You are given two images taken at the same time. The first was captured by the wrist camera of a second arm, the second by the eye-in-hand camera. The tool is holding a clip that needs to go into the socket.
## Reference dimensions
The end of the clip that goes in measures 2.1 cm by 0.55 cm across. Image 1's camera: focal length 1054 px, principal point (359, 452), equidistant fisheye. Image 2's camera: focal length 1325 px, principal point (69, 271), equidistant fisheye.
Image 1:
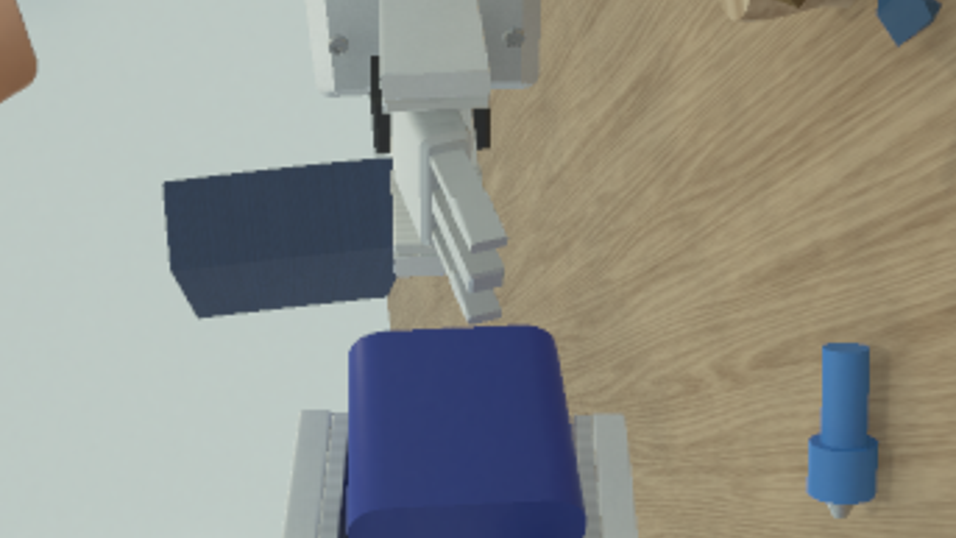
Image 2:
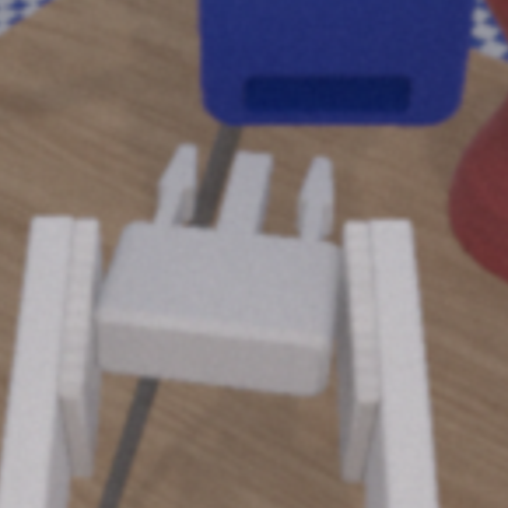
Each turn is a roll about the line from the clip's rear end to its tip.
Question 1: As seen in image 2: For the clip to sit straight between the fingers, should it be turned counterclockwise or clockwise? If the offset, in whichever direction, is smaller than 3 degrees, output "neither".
neither

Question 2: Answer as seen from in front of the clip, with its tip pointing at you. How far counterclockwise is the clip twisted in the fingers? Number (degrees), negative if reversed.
1

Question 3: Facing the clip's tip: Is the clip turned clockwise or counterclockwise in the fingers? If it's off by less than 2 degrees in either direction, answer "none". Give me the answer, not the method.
none
